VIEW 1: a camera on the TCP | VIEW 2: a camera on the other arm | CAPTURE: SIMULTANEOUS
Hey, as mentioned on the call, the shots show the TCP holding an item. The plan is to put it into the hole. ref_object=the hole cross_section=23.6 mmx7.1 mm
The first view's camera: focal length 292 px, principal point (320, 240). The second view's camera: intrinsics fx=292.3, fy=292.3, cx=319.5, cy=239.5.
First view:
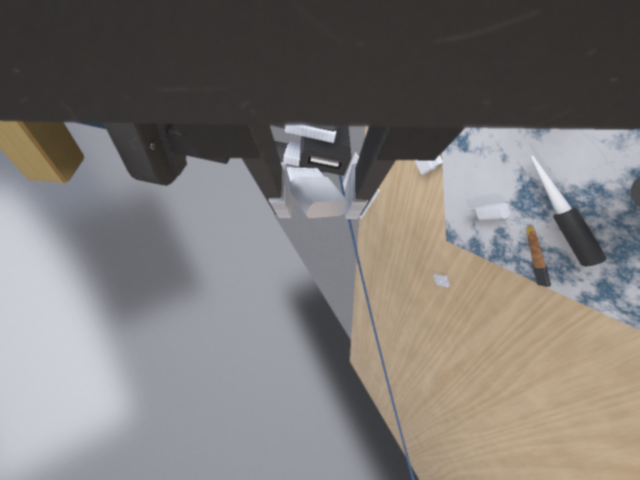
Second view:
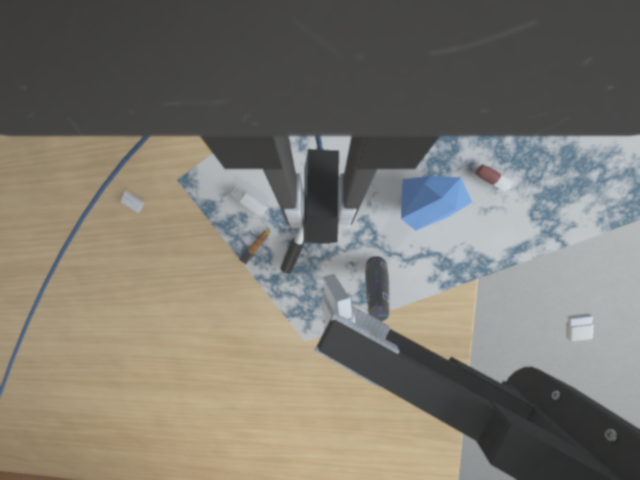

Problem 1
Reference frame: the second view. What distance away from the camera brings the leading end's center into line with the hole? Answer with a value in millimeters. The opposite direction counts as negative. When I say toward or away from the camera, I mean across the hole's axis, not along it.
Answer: 16.1
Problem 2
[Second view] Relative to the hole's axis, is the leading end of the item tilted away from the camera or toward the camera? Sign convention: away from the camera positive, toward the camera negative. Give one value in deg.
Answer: -28.1
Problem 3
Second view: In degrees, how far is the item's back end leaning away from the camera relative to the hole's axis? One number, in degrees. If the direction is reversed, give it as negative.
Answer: 28.1
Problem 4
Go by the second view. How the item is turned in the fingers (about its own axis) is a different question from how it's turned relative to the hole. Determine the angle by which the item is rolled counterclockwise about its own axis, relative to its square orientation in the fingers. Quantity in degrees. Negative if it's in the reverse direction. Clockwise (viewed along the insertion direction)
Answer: -21.2
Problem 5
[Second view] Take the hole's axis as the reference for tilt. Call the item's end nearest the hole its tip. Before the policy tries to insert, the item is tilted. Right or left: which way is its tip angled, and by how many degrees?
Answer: Left, 6.1 degrees
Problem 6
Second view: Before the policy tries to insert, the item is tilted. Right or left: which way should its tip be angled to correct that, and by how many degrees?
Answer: Right, 6.1 degrees
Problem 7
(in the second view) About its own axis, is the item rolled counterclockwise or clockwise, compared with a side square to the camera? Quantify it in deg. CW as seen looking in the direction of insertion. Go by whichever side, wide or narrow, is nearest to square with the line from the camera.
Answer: 15.5 degrees clockwise
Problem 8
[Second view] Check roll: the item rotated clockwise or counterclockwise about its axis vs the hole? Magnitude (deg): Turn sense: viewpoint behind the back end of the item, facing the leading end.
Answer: 8.5 degrees clockwise
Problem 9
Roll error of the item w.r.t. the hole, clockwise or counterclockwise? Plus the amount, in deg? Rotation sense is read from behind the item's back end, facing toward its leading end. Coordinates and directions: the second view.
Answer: 8.5 degrees clockwise
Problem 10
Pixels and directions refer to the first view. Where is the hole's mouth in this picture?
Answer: (324, 163)
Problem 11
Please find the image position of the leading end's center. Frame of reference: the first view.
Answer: (300, 172)
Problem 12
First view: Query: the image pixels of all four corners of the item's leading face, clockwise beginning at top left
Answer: (284, 167), (318, 168), (314, 177), (281, 177)
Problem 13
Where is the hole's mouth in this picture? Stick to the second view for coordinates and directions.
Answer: (318, 243)
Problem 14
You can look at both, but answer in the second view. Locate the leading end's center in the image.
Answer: (335, 286)
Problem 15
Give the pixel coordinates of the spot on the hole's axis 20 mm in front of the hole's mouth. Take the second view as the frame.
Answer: (318, 279)
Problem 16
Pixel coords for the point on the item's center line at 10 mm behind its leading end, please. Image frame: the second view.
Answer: (337, 302)
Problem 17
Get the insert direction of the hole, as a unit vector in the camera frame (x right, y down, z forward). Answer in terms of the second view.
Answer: [0.02, -1.00, 0.04]
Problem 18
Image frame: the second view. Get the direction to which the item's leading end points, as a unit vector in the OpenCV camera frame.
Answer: [-0.10, -0.90, -0.43]
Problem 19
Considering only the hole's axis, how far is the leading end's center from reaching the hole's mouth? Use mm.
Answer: 21.8 mm
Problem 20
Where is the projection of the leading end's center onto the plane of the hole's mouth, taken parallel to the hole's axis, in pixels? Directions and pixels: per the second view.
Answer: (336, 242)
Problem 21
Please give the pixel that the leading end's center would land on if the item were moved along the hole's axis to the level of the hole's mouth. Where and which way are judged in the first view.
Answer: (301, 149)
